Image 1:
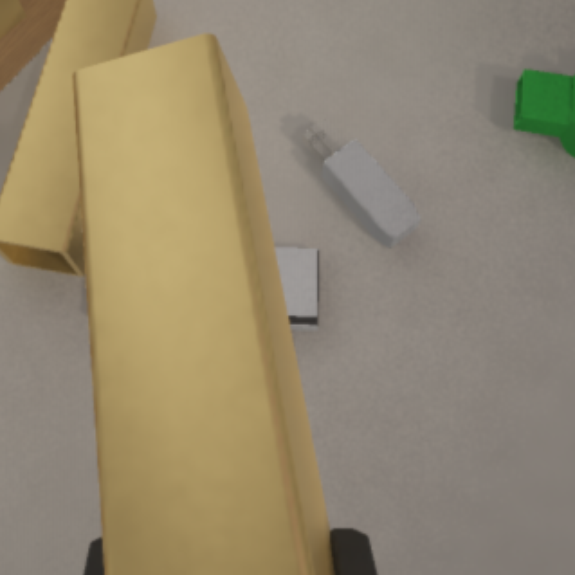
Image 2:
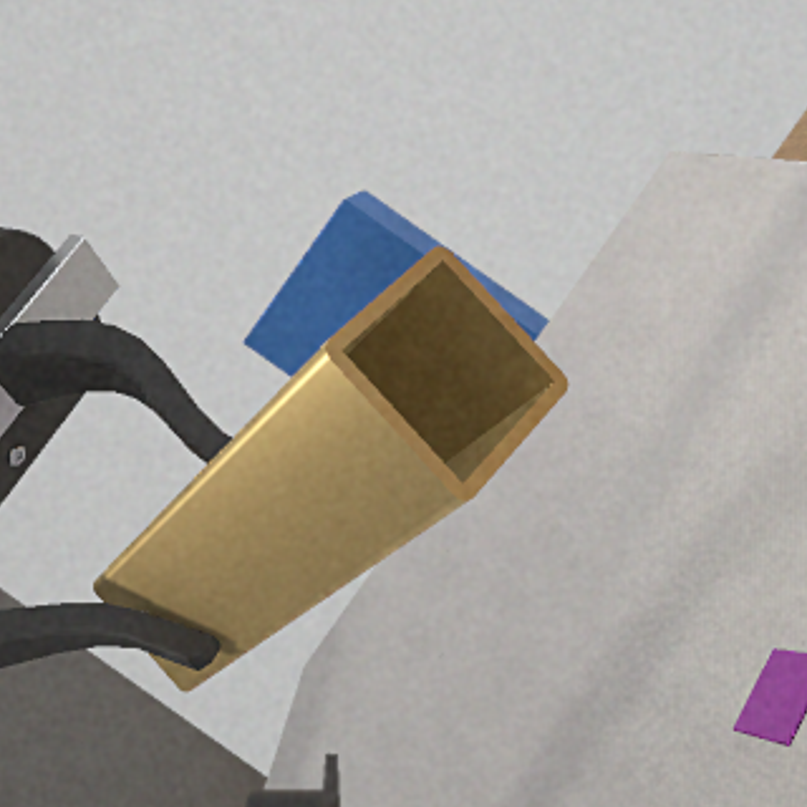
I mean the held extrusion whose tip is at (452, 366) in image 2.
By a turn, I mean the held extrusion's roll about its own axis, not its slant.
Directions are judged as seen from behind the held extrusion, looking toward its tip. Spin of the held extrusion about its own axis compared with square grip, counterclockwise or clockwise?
Counterclockwise
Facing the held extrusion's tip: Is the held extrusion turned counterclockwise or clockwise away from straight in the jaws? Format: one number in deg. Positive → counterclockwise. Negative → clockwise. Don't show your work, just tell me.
-14.5
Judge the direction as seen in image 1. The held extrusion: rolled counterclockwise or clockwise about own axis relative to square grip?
Counterclockwise
